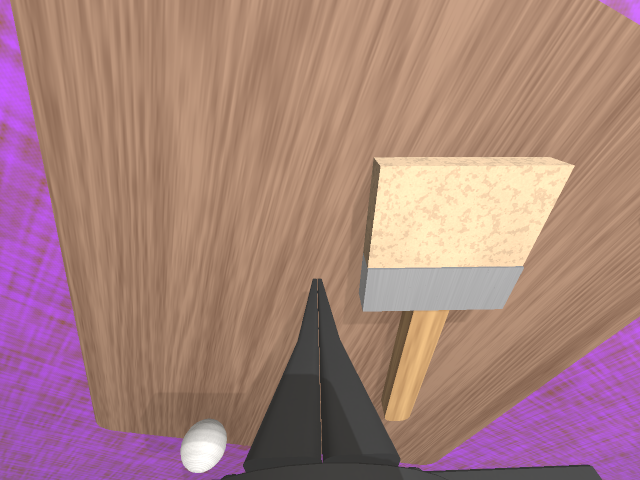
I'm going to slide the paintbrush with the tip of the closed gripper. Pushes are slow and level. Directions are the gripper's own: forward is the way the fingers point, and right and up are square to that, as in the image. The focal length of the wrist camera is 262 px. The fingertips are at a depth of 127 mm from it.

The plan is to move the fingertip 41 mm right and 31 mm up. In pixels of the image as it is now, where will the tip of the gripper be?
[413, 231]

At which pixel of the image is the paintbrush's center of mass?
[429, 294]

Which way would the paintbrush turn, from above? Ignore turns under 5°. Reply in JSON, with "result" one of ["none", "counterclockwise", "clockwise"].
{"result": "clockwise"}

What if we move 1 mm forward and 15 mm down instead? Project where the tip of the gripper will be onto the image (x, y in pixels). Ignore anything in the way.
[317, 309]
